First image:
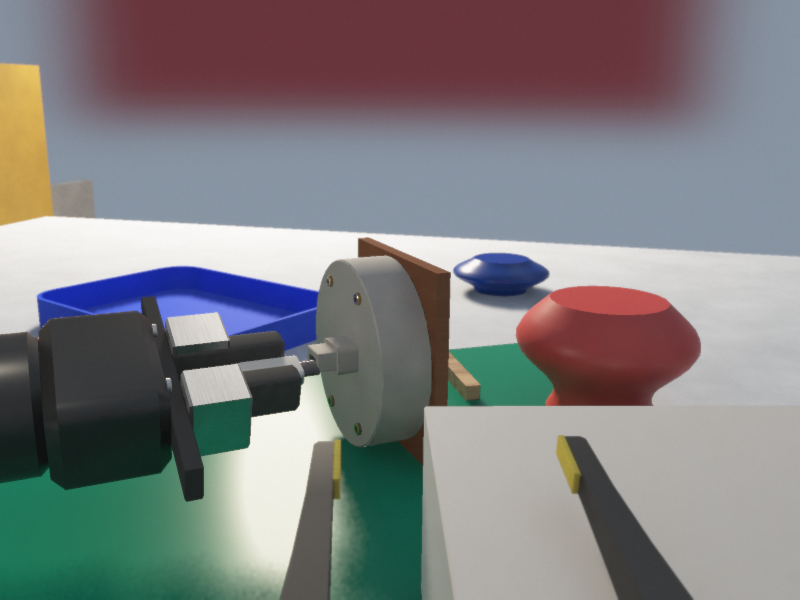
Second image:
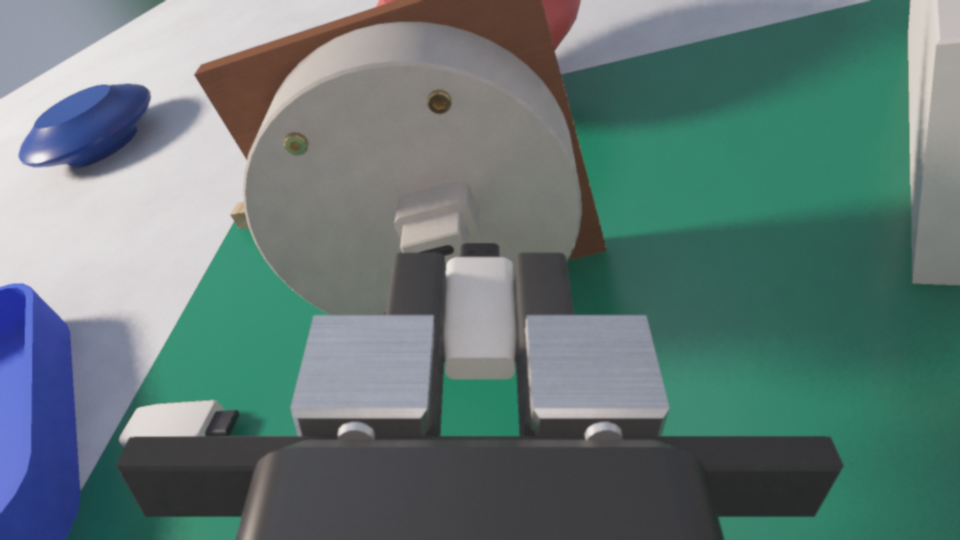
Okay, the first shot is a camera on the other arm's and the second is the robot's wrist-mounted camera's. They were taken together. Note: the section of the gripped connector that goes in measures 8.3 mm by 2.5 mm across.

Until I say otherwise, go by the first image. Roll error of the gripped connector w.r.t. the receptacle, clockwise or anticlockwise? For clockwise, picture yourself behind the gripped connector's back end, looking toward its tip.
clockwise
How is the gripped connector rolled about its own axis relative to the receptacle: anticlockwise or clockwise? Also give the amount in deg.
18° clockwise
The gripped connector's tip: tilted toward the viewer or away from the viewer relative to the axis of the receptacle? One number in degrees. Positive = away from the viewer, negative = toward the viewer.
0
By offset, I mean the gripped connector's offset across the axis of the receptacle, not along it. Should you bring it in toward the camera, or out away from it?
Out away from it
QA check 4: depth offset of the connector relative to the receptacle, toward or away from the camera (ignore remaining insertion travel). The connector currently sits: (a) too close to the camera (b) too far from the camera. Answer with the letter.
a
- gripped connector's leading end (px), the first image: (316, 367)
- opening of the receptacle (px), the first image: (312, 358)
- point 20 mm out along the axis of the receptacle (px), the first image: (264, 365)
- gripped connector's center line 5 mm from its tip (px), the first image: (304, 369)
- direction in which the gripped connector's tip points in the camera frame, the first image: [0.91, -0.09, 0.39]
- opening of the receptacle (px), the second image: (435, 253)
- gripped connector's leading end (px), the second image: (480, 247)
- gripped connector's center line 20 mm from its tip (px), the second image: (480, 312)
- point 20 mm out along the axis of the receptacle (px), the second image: (430, 317)
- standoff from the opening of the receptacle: 1.4 mm
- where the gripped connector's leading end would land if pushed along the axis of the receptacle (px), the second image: (480, 242)
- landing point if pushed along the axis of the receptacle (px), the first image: (320, 367)
